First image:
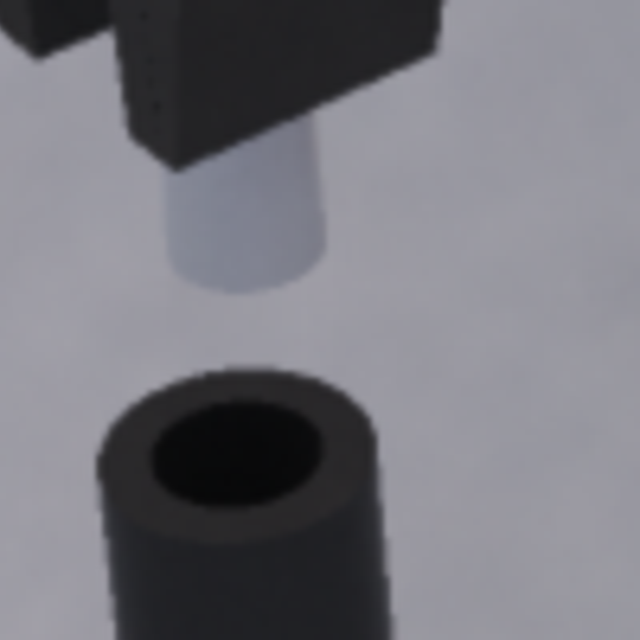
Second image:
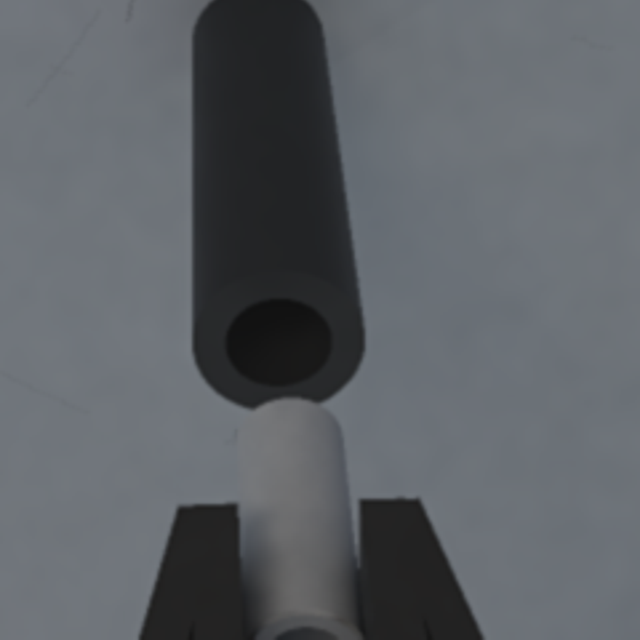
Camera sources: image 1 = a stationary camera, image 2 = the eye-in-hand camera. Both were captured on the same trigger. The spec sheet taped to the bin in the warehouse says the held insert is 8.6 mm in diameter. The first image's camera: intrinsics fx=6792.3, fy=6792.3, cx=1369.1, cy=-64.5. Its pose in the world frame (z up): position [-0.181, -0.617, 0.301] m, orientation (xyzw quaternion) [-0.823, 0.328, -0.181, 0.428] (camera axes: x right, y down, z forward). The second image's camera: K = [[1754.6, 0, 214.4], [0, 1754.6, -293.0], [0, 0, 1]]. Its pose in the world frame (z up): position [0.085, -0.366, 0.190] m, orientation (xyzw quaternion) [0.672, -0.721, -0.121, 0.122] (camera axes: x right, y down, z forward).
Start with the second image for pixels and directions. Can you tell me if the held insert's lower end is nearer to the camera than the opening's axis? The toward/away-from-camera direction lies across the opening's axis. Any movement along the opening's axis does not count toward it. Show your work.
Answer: The second image: tip at (289, 441), opening at (278, 342)
The first image: tip at (246, 244), opening at (237, 454)
Let g be the gap along the axis, d the offset away from the second image's camera, and s the offset to the right in the second image
s ≈ 0.3 mm
In the second image it looks 7.5 mm out along the axis: 0.64 g + 0.77 d = 7.5
In the first image it looks 11.2 mm out along the axis: 0.78 g - 0.34 d - 0.52 s = 11.2
Solving: g = 13.8 mm, d = -1.7 mm
Answer: Yes
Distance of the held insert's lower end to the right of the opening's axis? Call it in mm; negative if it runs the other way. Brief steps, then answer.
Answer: Tip at (289, 441), opening at (278, 342)
Gap along the axis ≈ 13.8 mm
Pushed straight in, it lands at (281, 326)
Its miss has a component of 3.9 px to the right
Scale that way ≈ 11.38 px/mm
Offset = 3.9 / 11.38 = 0.3 mm
Answer: 0.3
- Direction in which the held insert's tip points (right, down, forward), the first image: [-0.02, 0.82, 0.57]
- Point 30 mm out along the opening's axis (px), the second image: (298, 626)
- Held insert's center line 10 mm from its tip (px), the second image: (296, 539)
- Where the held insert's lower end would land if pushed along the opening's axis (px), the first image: (266, 443)
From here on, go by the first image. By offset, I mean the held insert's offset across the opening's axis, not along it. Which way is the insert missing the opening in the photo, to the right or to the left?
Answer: It's missing it to the right.
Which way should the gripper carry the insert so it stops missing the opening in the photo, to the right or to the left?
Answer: It should carry it to the left.
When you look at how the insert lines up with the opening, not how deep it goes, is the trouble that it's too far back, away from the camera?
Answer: Yes
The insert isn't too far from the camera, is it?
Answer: Yes, it is.
